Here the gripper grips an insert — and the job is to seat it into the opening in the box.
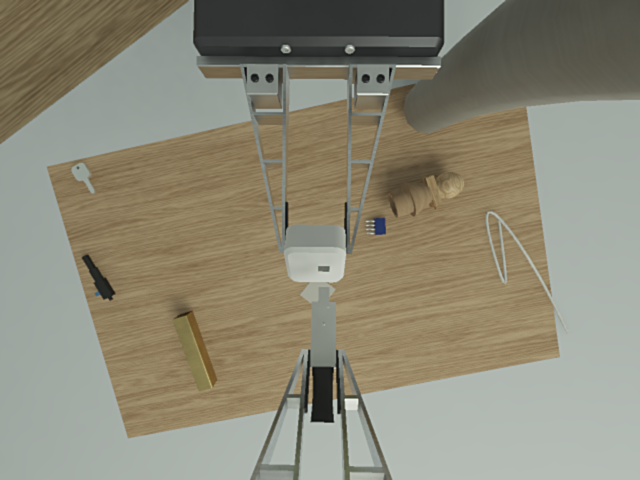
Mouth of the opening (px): (323, 268)
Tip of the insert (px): (324, 289)
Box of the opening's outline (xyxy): [317, 265, 329, 271]
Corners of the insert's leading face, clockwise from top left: (318, 286), (329, 287), (329, 291), (318, 290)
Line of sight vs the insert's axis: 68°
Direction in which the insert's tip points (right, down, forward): [0.02, -0.86, 0.51]
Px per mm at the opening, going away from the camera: 0.9
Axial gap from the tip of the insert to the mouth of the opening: 12.0 mm
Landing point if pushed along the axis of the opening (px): (324, 268)

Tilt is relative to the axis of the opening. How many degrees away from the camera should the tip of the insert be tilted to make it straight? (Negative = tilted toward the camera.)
4°

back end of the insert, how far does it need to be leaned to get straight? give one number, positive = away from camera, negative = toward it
-4°

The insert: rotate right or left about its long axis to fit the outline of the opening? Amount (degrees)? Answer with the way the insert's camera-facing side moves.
Hard to tell from this view: somewhere between 7° left and 37° right. I'd look again from closer, or from another side.

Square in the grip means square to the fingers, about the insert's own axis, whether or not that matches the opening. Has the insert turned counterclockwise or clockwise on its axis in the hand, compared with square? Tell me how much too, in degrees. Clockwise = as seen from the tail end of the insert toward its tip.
Unclear from this view: probably between 16° clockwise and 27° counterclockwise. I'd look again from closer, or from another side.

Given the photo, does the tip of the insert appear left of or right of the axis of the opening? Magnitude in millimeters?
Right, 0.2 mm

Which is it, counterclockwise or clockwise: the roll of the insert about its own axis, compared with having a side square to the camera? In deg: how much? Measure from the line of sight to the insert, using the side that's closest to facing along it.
Unclear from this view: somewhere between 10° clockwise and 34° counterclockwise. A closer look or another angle would help.
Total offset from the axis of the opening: 0.2 mm
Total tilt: 4°
